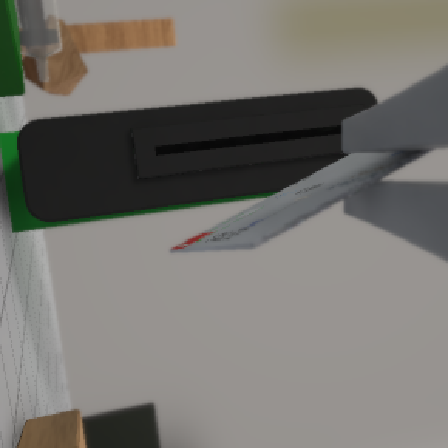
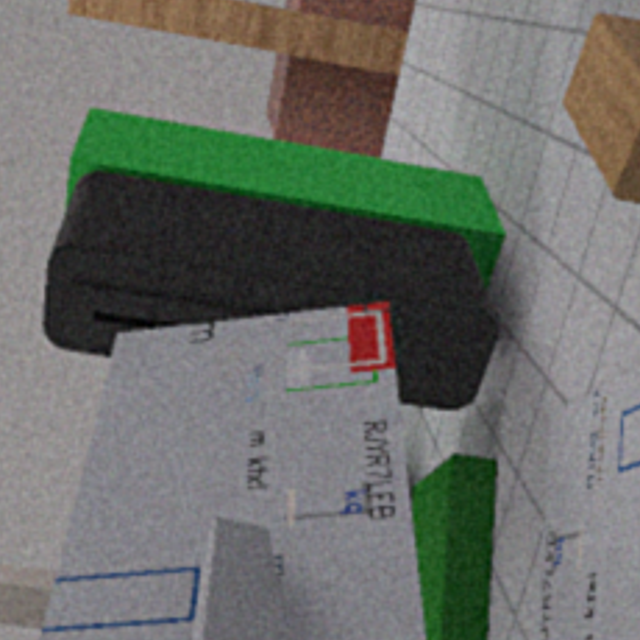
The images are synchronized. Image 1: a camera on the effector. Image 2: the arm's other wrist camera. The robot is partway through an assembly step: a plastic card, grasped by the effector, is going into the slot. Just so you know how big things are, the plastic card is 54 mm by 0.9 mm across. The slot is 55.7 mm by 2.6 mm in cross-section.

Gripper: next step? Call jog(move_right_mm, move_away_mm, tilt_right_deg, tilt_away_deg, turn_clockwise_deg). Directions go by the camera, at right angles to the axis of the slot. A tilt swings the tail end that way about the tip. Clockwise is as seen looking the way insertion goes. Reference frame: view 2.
jog(-6.8, 16.1, 2, -3, 19)
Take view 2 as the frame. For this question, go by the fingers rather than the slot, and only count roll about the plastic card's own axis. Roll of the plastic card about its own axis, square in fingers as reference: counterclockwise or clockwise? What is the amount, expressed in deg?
24.9 degrees counterclockwise
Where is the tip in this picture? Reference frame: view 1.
(266, 200)
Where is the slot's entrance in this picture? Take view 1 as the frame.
(256, 139)
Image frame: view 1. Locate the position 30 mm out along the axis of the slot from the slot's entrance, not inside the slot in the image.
(284, 127)
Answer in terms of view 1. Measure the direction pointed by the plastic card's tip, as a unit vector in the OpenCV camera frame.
[-0.31, 0.07, 0.95]
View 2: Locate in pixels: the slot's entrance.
(217, 335)
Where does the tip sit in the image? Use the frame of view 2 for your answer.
(250, 319)
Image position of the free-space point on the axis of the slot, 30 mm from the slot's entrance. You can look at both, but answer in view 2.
(211, 411)
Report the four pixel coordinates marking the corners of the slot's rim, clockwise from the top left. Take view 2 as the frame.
(93, 310), (340, 350), (338, 360), (92, 320)
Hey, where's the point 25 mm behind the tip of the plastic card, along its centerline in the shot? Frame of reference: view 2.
(244, 394)
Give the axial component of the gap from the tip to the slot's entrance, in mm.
21.0
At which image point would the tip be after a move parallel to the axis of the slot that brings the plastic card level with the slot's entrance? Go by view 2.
(251, 271)
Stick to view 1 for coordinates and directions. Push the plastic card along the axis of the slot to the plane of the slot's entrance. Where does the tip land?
(248, 201)
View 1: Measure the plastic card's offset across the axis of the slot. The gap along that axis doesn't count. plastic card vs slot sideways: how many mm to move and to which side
2.2 mm, right
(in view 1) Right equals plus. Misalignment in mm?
-2.2 mm
